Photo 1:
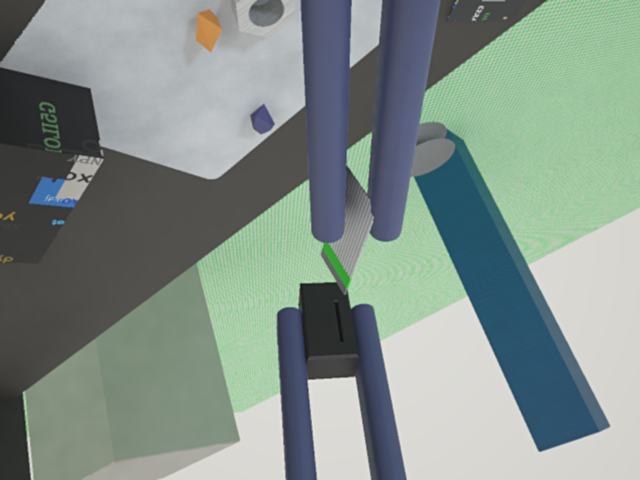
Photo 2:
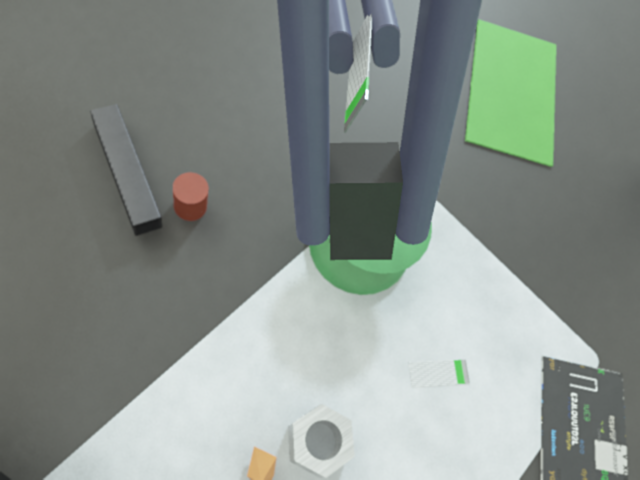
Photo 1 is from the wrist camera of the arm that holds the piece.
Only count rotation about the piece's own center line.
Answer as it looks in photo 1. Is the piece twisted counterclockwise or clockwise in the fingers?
Counterclockwise
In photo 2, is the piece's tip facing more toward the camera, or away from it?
Toward
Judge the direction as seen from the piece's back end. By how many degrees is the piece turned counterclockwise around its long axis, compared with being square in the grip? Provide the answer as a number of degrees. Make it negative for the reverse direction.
27
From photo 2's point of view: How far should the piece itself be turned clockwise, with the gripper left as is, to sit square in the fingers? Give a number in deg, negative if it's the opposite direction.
-27
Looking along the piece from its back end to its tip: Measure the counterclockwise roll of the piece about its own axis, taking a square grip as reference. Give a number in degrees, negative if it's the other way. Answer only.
27
